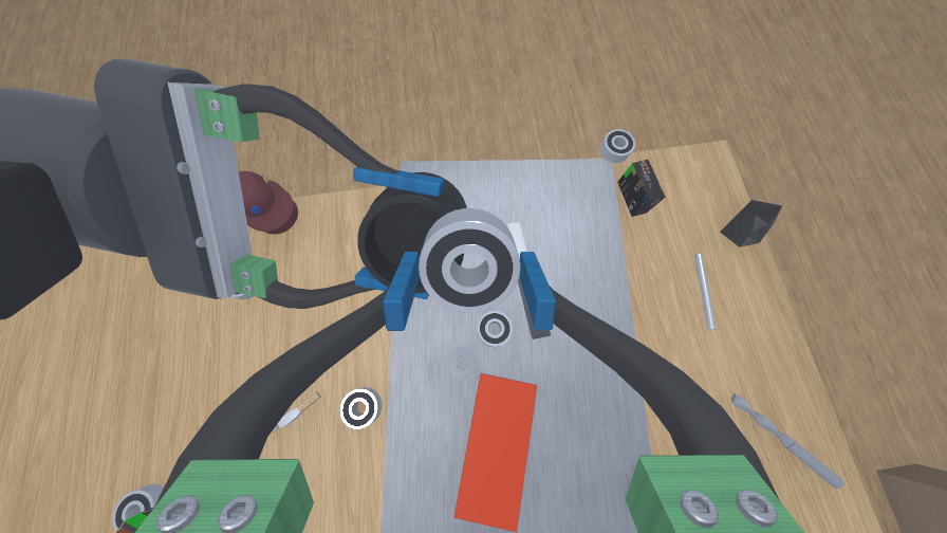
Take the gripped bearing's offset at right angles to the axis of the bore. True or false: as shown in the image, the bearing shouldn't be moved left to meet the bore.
False
